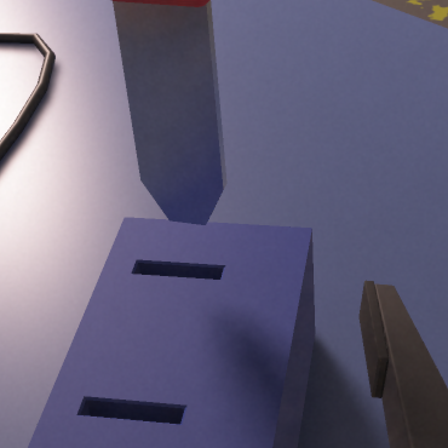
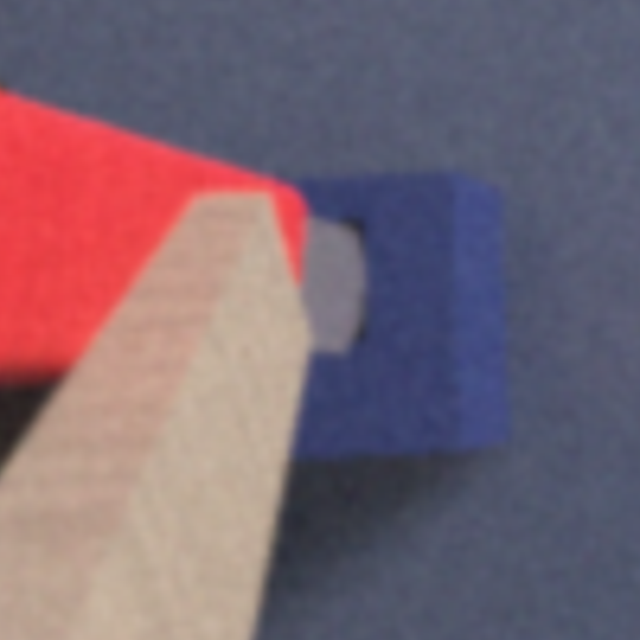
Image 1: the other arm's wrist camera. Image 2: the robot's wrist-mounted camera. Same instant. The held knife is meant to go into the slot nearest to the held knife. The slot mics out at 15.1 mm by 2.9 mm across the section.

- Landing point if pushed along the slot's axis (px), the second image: [378, 295]
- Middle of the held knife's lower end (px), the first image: [188, 221]
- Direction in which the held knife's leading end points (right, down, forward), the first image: [0.05, 0.79, 0.61]
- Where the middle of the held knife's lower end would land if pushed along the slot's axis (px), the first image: [193, 257]
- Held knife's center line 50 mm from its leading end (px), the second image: [225, 274]
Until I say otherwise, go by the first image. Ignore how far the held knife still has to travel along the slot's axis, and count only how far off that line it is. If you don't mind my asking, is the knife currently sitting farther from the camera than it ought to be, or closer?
farther
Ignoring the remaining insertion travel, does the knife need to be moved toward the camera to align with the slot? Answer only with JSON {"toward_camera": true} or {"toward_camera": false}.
{"toward_camera": true}
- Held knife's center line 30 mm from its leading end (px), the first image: [168, 58]
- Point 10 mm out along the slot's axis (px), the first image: [171, 224]
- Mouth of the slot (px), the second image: [351, 281]
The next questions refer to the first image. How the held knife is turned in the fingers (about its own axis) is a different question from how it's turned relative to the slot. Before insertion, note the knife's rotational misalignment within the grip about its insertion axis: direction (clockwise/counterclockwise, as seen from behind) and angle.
Clockwise, 6°
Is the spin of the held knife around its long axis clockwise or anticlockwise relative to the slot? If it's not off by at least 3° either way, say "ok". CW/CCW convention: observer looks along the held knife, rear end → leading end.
Clockwise
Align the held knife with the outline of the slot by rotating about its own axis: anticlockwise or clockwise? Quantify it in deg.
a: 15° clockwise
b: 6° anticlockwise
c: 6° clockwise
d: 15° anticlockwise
b
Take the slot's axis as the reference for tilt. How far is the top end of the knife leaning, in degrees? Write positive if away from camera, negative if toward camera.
+3°
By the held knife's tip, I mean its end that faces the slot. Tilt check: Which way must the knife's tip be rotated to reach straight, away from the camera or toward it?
The tip must be rotated 3° away from the camera.
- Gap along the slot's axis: 0.0081 m
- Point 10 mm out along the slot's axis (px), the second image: [325, 278]
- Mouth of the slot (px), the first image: [178, 269]
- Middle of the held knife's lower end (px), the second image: [358, 293]
